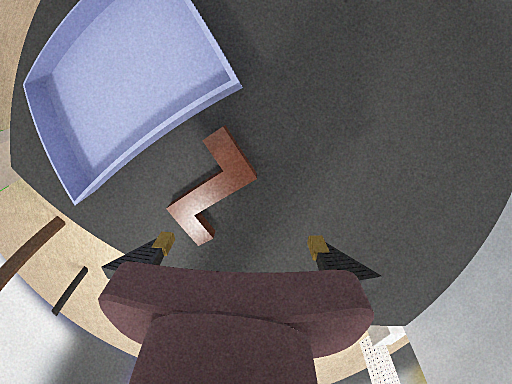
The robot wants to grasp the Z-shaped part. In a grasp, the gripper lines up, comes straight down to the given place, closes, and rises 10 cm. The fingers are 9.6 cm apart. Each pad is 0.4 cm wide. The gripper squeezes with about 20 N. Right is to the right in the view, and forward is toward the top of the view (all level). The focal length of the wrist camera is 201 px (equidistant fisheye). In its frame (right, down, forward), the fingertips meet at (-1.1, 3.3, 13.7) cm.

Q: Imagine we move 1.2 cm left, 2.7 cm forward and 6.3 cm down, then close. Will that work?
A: Yes

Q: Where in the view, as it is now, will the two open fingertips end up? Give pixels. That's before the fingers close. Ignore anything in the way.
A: (181, 173) and (283, 174)
